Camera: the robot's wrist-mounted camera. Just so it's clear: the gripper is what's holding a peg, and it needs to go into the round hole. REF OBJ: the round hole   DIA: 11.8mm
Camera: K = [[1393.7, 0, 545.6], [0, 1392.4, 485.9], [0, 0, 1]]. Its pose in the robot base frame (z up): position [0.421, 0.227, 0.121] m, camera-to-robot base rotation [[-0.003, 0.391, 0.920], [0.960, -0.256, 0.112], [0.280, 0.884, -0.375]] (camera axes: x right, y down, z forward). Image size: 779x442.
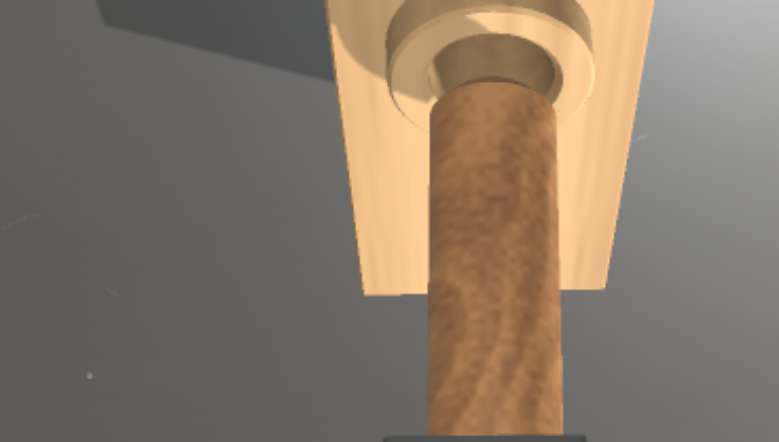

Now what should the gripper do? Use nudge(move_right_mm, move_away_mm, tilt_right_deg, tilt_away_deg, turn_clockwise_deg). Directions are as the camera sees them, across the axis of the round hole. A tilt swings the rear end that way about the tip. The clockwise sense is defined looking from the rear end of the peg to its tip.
nudge(0.0, 0.0, 3, -6, 0)

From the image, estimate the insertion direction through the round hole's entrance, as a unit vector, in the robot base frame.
[0.01, 0.22, -0.98]

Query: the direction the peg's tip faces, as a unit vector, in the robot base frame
[-0.09, 0.26, -0.96]

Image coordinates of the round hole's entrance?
(491, 83)

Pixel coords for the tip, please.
(493, 101)

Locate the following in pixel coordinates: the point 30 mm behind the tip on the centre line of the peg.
(494, 406)

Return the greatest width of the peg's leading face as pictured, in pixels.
86 px

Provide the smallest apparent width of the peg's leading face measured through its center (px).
49 px

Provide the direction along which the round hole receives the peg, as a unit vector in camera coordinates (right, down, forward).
[-0.06, -0.91, 0.40]

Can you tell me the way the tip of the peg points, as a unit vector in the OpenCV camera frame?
[-0.02, -0.95, 0.31]

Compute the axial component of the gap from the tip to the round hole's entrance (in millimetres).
2 mm

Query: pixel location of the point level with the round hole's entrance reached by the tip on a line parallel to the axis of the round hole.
(491, 83)

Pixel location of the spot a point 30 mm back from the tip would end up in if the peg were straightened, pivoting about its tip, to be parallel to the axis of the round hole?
(510, 391)
